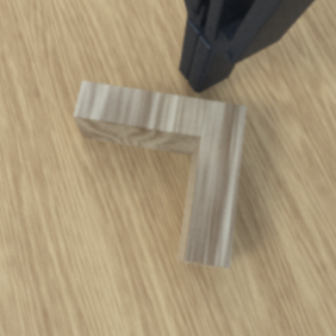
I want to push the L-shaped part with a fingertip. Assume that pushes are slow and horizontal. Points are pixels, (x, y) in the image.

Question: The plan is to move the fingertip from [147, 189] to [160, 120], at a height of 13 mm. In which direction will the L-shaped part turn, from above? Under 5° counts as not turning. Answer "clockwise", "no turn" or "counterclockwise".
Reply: clockwise
